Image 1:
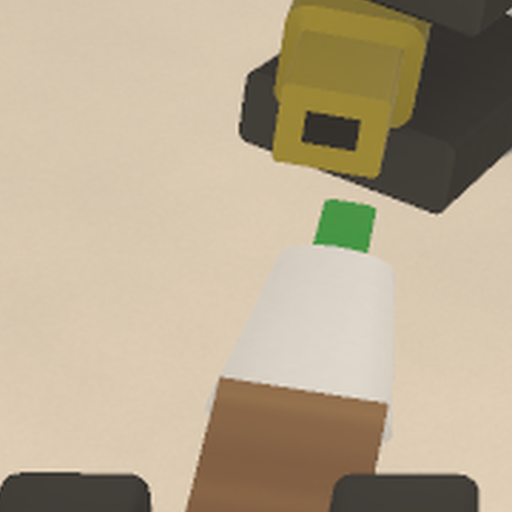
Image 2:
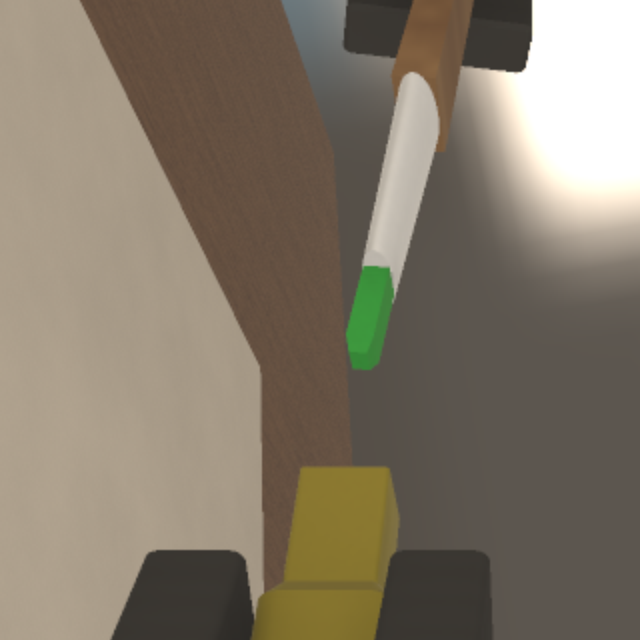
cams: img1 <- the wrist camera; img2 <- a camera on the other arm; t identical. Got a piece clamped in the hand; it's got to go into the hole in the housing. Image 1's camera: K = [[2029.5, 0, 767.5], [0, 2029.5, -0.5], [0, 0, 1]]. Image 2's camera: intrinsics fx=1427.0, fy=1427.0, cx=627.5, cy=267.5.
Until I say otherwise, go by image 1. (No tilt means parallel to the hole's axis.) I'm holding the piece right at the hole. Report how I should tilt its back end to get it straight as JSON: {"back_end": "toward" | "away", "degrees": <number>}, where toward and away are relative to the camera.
{"back_end": "away", "degrees": 5}
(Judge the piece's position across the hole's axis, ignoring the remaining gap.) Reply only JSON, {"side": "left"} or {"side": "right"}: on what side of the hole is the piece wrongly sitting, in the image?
{"side": "right"}
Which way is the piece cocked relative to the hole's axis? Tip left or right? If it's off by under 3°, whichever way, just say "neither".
neither
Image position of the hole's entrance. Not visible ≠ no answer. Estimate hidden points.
(331, 131)
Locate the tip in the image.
(349, 211)
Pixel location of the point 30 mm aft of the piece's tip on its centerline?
(296, 434)
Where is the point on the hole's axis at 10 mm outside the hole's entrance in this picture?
(312, 196)
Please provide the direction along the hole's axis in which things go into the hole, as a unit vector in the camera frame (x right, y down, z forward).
[-0.06, -0.41, 0.91]
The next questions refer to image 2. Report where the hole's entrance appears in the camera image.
(351, 494)
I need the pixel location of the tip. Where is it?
(359, 361)
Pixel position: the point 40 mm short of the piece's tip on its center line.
(438, 33)
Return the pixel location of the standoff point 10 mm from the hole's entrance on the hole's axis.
(364, 389)
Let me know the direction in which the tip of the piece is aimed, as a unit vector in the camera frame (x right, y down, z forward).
[-0.08, 0.77, -0.63]
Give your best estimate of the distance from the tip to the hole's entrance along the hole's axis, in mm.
10.8 mm
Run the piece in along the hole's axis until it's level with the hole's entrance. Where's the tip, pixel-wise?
(344, 475)
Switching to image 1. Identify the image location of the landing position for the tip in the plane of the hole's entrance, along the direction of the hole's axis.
(367, 139)
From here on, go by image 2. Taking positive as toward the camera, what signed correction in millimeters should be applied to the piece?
-2.7 mm
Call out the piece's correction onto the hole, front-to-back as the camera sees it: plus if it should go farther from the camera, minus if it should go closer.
+2.7 mm
